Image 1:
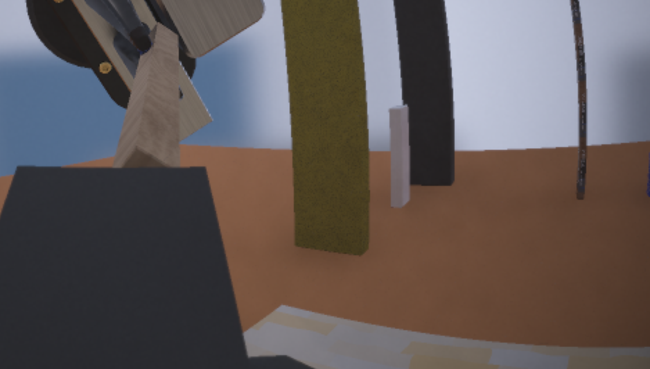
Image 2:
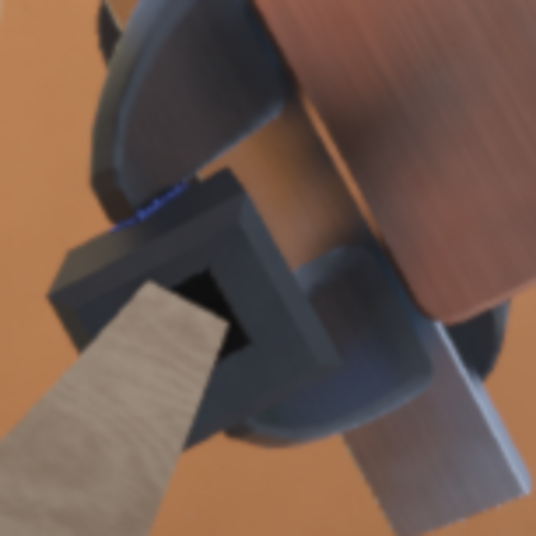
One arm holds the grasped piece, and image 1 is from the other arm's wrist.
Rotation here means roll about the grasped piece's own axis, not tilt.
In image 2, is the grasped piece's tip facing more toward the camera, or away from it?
Away
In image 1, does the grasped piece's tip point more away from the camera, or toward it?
Toward
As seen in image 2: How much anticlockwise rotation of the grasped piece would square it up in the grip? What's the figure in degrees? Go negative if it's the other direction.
28
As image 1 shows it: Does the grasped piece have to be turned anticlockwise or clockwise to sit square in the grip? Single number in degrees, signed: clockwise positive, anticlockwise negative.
28
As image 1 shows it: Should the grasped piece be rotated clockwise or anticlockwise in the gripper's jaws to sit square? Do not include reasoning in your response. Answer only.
Clockwise
